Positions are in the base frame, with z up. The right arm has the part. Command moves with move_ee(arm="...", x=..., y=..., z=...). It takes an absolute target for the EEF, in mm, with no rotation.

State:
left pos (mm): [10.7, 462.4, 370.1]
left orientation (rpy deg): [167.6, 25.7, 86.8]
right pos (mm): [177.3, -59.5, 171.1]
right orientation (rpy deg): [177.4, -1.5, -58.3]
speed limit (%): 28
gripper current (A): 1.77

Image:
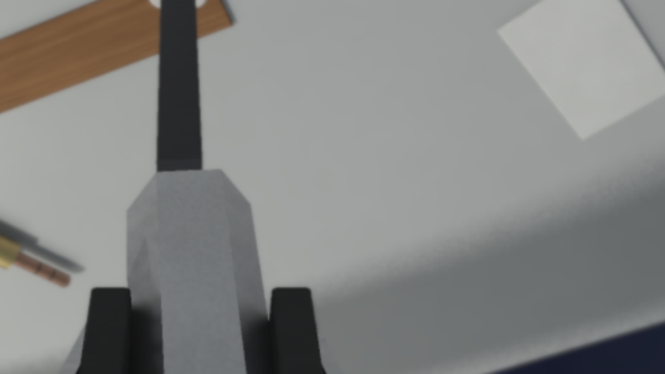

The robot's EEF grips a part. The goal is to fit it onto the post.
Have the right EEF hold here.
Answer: move_ee(arm="right", x=177.3, y=-59.5, z=171.1)
